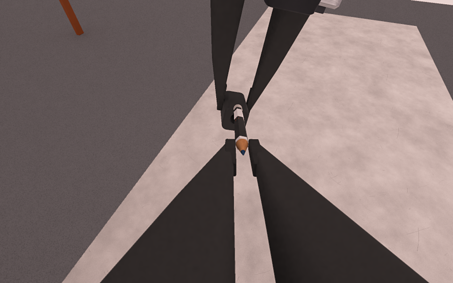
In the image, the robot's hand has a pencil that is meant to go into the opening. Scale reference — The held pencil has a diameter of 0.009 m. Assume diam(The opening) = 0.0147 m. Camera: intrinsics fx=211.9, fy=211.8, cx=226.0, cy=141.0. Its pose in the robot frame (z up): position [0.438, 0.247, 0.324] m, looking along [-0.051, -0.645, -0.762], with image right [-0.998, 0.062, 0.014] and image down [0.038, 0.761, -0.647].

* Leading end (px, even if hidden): [237, 108]
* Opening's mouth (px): [236, 119]
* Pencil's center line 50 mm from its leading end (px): [239, 120]
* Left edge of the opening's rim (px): [230, 120]
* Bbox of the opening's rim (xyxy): [230, 113, 242, 124]
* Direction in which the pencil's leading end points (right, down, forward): [0.02, -0.36, 0.93]
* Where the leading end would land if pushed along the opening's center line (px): [236, 104]

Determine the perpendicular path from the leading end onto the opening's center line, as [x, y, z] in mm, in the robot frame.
[-0.1, 3.8, -19.2]

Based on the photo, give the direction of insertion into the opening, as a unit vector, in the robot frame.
[0.00, -0.98, -0.20]

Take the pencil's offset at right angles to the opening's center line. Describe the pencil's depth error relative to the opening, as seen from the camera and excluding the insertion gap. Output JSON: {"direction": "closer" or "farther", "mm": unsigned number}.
{"direction": "closer", "mm": 19.2}

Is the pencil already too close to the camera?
Yes

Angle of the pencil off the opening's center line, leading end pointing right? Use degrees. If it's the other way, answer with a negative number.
1

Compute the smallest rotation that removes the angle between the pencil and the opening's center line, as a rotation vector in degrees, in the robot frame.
[-17, -1, 5]

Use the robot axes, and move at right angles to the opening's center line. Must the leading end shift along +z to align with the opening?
No

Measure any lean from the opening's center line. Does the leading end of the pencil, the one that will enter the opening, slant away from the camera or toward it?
away

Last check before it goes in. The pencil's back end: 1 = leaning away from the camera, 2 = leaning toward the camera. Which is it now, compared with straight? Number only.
2
